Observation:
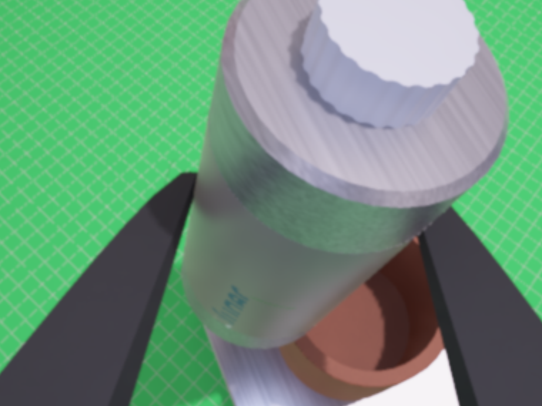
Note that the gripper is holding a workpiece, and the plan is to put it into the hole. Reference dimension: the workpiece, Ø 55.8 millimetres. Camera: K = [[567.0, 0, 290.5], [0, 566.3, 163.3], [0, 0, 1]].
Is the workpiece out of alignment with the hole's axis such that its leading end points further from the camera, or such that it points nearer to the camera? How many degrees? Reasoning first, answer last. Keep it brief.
Leading end at (258, 271)
50 mm back along its center line: (288, 217)
If it were straight, that would be at (258, 221)
The difference has a component of 14.7 px further from the camera
At about 3.26 px/mm, that's 14.7 / 3.26 = 4.5 mm
Its tail end leans asin(4.5 / 50) = 5° that way, so its leading end points nearer to the camera
Answer: 5 degrees nearer
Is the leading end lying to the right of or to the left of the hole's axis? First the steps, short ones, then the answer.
Leading end at (258, 271), hole at (368, 291)
Gap along the axis ≈ 15.4 mm
Pushed straight in, it lands at (258, 282)
Its miss has a component of 107.1 px to the left
Scale that way ≈ 2.58 px/mm
Offset = 107.1 / 2.58 = 41.5 mm
Answer: Left
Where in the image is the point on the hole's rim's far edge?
(387, 225)
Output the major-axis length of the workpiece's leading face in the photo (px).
142
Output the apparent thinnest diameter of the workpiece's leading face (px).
134
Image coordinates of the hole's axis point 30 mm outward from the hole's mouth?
(383, 269)
